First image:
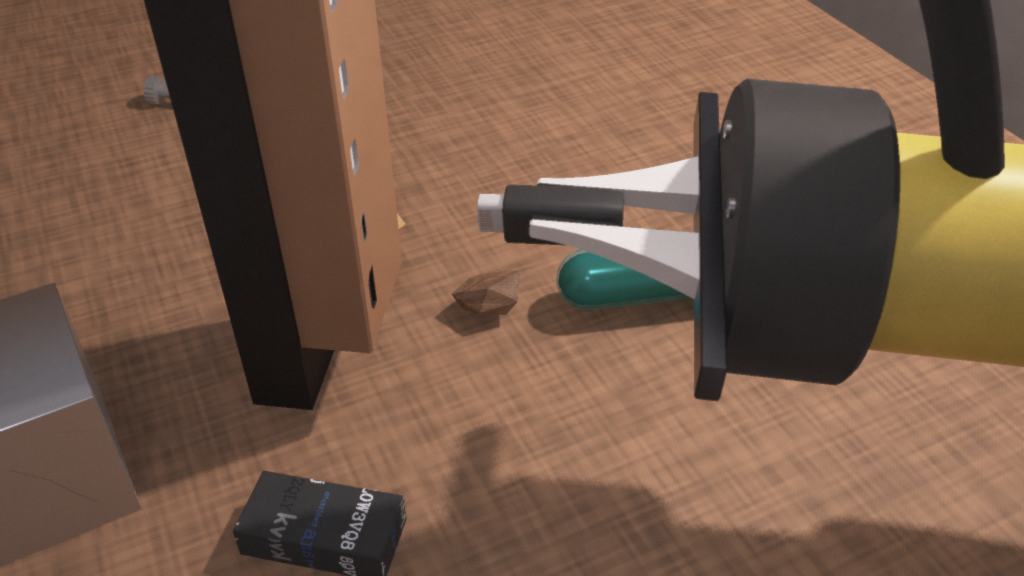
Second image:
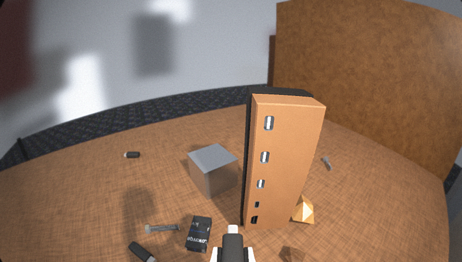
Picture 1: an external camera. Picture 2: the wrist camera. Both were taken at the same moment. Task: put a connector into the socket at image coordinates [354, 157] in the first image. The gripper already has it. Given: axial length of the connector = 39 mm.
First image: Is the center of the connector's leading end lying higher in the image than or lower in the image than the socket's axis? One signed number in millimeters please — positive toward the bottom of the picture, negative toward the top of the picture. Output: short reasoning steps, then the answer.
Tip at (479, 212), socket at (354, 157)
Gap along the axis ≈ 40.9 mm
Pushed straight in, it lands at (334, 201)
Its miss has a component of 45.6 px toward the bottom of the picture
Scale that way ≈ 3.49 px/mm
Offset = 45.6 / 3.49 = 13.1 mm
Answer: 13.1
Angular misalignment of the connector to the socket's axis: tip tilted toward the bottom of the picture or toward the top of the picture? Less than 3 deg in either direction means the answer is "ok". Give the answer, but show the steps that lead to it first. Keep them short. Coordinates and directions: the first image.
Tip at (479, 212)
30 mm back along its center line: (588, 216)
If it were straight, that would be at (588, 221)
The difference has a component of 4.3 px toward the top of the picture
At about 3.69 px/mm, that's 4.3 / 3.69 = 1.2 mm
Its rear end leans asin(1.2 / 30) = 2° that way, so its tip points toward the bottom of the picture
Answer: ok
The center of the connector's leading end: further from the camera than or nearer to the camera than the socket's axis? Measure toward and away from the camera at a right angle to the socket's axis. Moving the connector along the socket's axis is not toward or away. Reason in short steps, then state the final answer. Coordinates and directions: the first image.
The first image: tip at (479, 212), socket at (354, 157)
The second image: tip at (232, 229), socket at (260, 184)
Let g be the gap along the axis, d the offset away from the first image's camera, and s the offset downward in the first image
s ≈ 13.1 mm
In the first image it looks 34.7 mm out along the axis: 0.97 g + 0.26 d - 0.01 s = 34.7
In the second image it looks -21.6 mm across the axis (right is positive): 0.63 d - 0.78 s = -21.6
Solving: g = 40.8 mm, d = -18.1 mm
Answer: nearer
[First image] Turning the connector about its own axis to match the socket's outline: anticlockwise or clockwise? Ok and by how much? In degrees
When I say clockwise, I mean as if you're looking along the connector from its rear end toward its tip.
clockwise, 1 deg
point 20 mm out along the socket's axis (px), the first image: (420, 162)
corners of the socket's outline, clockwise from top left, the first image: (355, 136), (359, 165), (354, 178), (349, 148)
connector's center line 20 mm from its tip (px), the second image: (232, 257)
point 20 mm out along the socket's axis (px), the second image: (264, 203)
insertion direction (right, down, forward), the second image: [0.00, -0.45, 0.89]
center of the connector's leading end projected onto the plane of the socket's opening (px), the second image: (232, 184)
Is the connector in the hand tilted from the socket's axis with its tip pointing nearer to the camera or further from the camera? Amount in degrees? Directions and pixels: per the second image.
further, 3 deg
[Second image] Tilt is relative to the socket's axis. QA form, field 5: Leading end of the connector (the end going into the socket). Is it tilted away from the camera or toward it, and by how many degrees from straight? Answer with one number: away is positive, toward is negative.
3°
